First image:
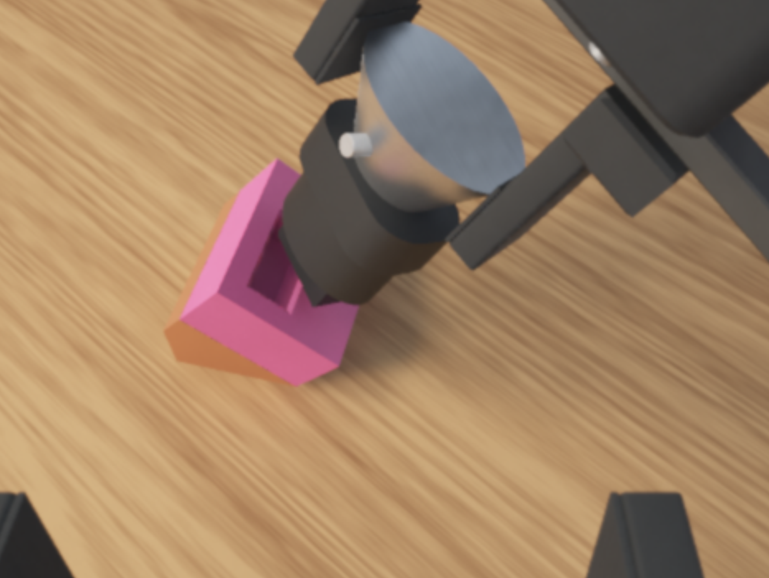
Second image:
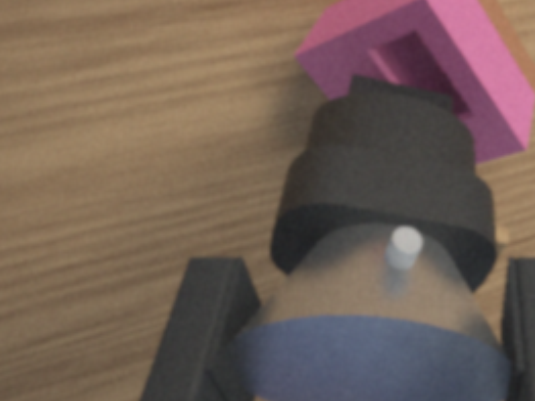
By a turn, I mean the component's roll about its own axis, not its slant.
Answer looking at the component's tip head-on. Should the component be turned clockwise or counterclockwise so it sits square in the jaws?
clockwise

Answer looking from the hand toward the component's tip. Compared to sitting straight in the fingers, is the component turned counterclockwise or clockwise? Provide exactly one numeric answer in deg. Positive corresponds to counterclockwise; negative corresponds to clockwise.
-16.9

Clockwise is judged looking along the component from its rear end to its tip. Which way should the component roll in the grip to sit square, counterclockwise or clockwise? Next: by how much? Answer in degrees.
counterclockwise, 16.9 degrees

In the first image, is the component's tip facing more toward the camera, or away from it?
away

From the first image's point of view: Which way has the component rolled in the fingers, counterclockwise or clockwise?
clockwise
